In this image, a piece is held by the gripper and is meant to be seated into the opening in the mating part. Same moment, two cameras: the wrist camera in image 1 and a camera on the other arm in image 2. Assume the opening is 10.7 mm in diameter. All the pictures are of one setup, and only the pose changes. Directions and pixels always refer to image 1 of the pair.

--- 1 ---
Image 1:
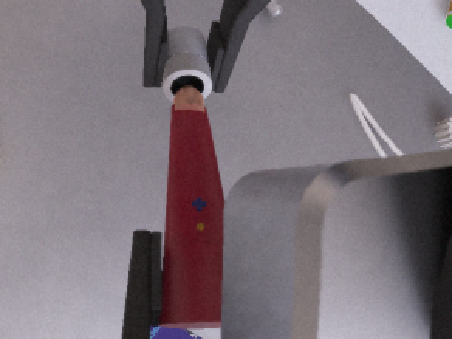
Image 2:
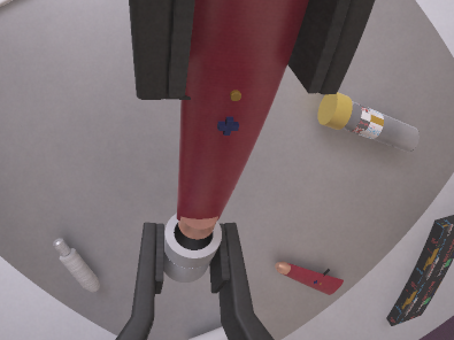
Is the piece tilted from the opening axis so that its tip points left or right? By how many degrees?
0°
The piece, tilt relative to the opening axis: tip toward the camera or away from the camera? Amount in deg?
0°

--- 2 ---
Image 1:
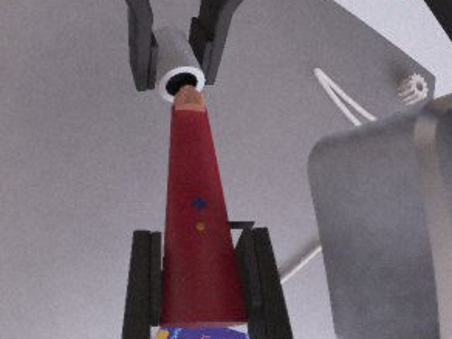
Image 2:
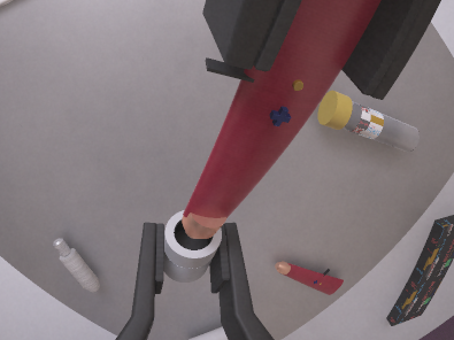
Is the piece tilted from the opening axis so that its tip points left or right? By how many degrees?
Right, 12°

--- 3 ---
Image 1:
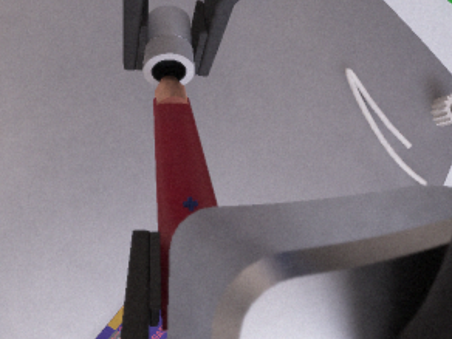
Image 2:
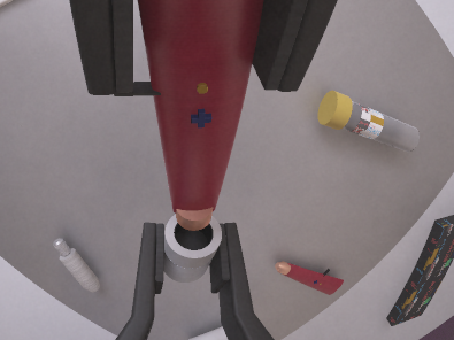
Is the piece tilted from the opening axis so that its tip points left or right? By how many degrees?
Left, 6°
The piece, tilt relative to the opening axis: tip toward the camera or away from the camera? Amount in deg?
0°
